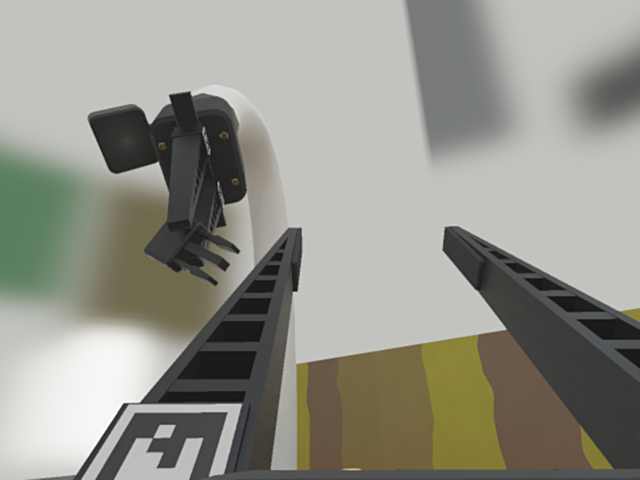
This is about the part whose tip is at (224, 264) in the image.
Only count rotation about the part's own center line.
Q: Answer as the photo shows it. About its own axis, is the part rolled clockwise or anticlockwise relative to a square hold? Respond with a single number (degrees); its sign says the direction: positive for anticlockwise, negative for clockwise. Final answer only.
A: 28
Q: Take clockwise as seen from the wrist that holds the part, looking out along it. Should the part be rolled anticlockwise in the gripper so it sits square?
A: Yes
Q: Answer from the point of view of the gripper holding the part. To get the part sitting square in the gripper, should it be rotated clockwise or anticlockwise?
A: Anticlockwise
